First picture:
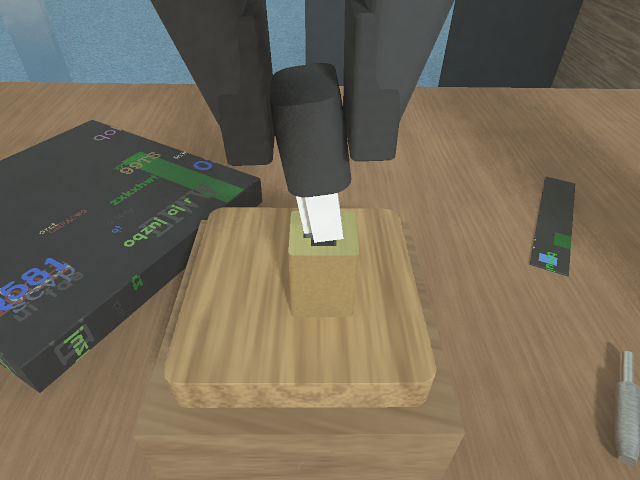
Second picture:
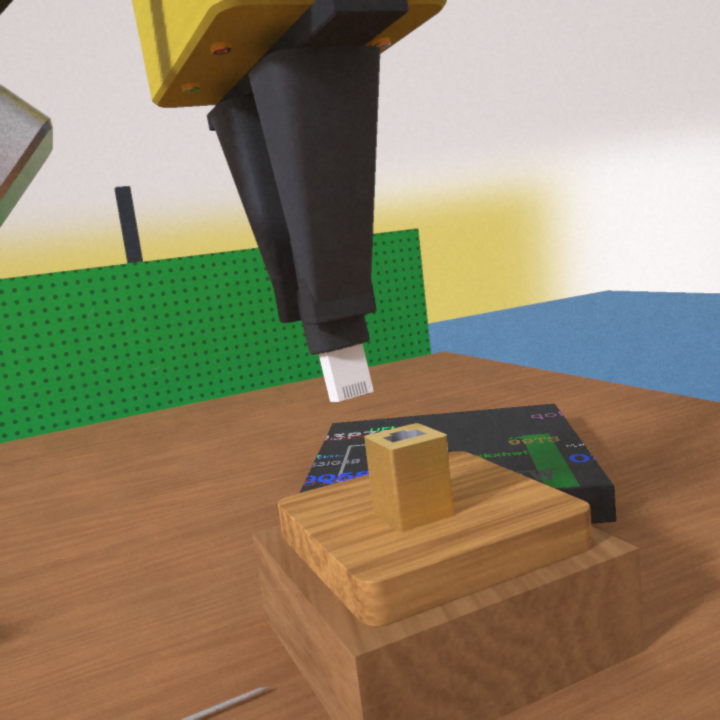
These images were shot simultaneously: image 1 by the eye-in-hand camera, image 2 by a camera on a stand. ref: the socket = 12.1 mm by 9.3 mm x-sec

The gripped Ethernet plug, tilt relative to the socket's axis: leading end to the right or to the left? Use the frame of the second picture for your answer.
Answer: Right

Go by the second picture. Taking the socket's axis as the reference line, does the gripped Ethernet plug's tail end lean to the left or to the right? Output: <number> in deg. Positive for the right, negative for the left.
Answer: -7

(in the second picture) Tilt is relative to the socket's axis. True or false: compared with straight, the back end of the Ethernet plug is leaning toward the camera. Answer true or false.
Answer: false

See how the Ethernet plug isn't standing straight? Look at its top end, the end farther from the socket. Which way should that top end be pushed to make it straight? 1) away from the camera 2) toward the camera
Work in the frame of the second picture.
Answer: 2

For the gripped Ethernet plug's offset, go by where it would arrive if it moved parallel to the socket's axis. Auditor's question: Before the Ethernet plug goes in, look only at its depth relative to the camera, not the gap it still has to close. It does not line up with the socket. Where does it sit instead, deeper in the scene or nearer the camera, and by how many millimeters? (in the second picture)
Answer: Nearer the camera, 7 mm
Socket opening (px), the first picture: (323, 231)
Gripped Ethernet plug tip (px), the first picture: (327, 224)
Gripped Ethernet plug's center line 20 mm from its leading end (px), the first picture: (315, 151)
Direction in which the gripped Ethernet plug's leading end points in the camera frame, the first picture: [0.13, 0.71, 0.69]
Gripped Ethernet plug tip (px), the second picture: (352, 397)
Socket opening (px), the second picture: (404, 435)
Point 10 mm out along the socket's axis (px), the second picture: (401, 404)
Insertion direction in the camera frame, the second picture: [0.12, 0.98, 0.17]
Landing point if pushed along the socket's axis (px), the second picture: (358, 447)
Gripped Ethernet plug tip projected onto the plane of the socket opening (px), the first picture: (325, 271)

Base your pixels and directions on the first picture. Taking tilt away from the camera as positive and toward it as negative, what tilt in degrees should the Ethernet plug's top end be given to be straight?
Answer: +4°

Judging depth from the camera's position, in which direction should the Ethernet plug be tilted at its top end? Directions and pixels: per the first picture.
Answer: Away from the camera's position
